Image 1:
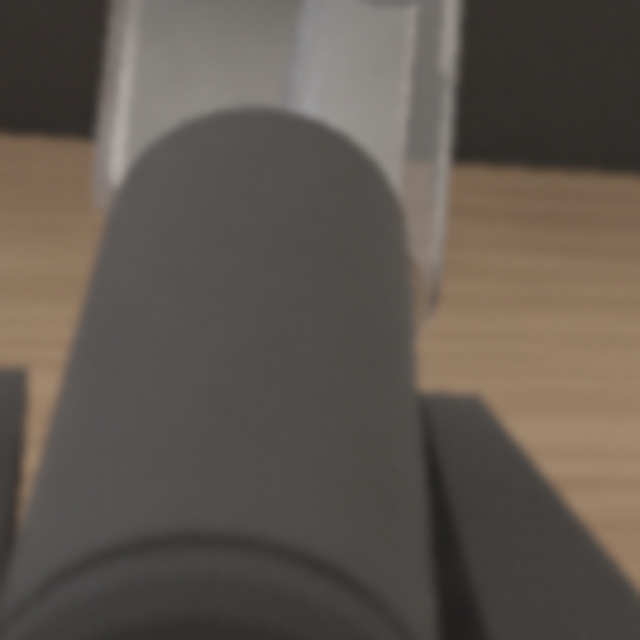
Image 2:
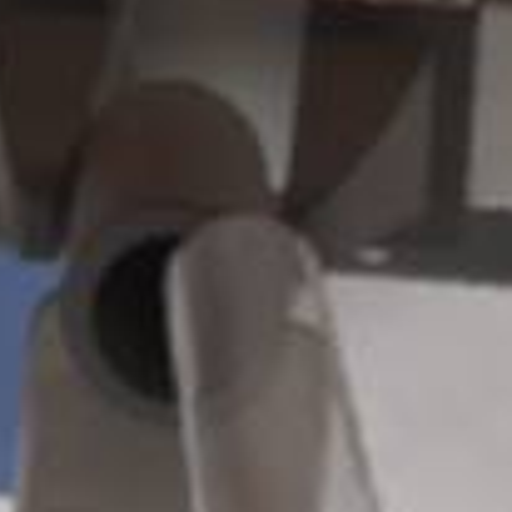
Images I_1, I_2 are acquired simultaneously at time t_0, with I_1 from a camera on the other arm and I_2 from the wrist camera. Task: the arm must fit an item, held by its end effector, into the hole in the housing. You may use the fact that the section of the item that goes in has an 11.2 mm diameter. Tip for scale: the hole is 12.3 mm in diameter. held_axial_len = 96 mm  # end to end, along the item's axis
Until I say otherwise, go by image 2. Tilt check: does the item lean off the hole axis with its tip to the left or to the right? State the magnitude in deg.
left, 2°
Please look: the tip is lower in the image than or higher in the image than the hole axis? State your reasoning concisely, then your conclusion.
Tip at x=245, y=286, hole at x=176, y=321
Gap along the axis ≈ 1.0 mm
Pushed straight in, it lands at x=244, y=282
Its miss has a component of 35.6 px toward the top of the picture
Scale that way ≈ 14.13 px/mm
Offset = 35.6 / 14.13 = 2.5 mm
Final answer: higher
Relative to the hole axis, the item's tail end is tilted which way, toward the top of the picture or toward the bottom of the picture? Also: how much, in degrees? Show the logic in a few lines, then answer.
Tip at x=245, y=286
20 mm back along its center line: x=271, y=423
If it were straight, that would be at x=253, y=369
The difference has a component of 56.2 px toward the bottom of the picture
At about 15.47 px/mm, that's 56.2 / 15.47 = 3.6 mm
Its tail end leans asin(3.6 / 20) = 10° that way, so its tip points toward the top of the picture
Final answer: down, 10°
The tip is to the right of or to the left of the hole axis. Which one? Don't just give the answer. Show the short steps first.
Tip at x=245, y=286, hole at x=176, y=321
Gap along the axis ≈ 1.0 mm
Pushed straight in, it lands at x=244, y=282
Its miss has a component of 71.6 px to the right
Scale that way ≈ 14.0 px/mm
Offset = 71.6 / 14.0 = 5.1 mm
Final answer: right
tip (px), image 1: x=339, y=296
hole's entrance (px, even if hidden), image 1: x=256, y=246
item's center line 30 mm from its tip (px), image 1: x=375, y=49
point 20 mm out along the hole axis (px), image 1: x=269, y=123
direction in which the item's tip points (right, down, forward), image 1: [-0.08, 0.55, -0.83]
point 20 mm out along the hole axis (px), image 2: x=176, y=407
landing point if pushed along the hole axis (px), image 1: x=338, y=304
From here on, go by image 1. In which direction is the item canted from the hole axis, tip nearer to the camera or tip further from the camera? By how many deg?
further, 10°
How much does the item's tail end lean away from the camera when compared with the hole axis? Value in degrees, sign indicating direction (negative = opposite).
-10
